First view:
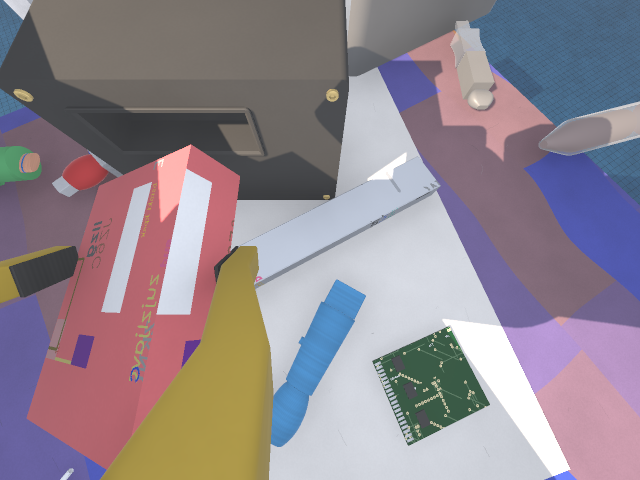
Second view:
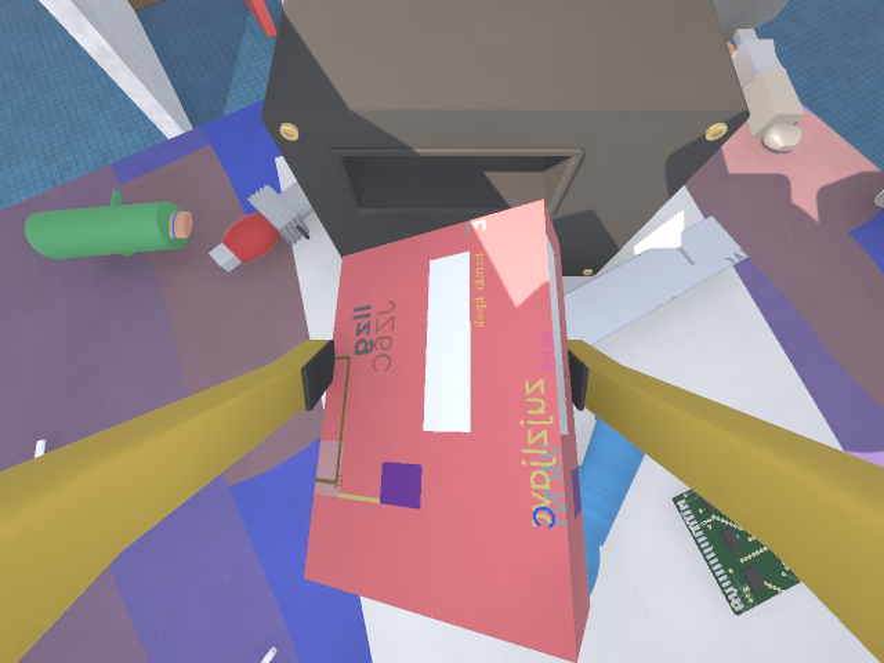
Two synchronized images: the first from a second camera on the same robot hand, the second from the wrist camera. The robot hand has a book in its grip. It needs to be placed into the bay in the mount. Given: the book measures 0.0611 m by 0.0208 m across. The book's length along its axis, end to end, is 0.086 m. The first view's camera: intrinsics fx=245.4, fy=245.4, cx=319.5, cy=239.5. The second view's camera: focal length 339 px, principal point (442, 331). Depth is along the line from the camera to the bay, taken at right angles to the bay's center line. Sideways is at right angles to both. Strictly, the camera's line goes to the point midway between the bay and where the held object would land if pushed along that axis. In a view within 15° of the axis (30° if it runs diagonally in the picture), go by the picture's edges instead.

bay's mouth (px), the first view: (176, 136)
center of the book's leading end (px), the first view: (166, 181)
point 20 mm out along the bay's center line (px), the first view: (168, 178)
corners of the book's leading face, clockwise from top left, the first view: (99, 185), (191, 144), (240, 175), (150, 204)
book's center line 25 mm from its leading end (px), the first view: (152, 239)
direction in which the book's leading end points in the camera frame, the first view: [0.02, -0.96, 0.28]
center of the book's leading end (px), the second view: (445, 250)
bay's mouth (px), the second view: (454, 188)
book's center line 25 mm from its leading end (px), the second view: (443, 331)
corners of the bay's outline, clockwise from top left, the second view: (340, 159), (572, 159), (547, 211), (359, 211)
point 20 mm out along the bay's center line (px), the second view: (455, 246)
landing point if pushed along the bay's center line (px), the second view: (445, 194)
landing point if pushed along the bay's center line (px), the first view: (174, 140)

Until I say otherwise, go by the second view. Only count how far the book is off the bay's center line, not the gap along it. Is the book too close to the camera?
No.

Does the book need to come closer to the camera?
Yes.

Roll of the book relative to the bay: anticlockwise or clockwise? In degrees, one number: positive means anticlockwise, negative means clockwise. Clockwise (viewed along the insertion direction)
28

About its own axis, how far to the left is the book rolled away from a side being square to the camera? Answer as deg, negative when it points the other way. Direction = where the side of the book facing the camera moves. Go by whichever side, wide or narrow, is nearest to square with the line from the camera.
28

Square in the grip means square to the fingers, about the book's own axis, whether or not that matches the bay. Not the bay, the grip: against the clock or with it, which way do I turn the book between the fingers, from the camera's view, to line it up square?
with

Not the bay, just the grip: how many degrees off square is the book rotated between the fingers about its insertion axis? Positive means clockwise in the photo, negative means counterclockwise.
-28°

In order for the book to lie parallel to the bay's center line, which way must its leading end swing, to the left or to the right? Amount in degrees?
1° left
